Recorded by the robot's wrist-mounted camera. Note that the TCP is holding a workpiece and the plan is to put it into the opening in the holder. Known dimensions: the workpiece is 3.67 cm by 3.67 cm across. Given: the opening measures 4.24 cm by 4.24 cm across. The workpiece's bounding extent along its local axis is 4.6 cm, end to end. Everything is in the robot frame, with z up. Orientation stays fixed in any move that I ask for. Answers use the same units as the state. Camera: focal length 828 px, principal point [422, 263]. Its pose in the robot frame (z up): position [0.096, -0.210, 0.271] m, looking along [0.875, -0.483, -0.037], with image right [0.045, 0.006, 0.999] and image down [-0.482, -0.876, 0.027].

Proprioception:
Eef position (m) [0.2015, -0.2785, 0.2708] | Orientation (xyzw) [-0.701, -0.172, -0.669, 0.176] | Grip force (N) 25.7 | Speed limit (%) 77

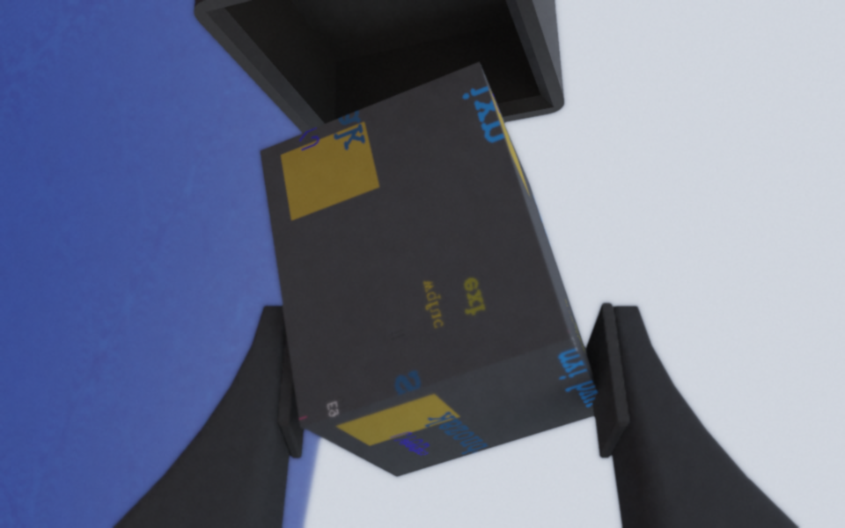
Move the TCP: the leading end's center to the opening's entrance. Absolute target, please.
[0.2111, -0.2633, 0.2685]
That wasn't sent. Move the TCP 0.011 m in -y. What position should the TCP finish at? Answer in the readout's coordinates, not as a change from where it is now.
[0.2015, -0.2895, 0.2708]
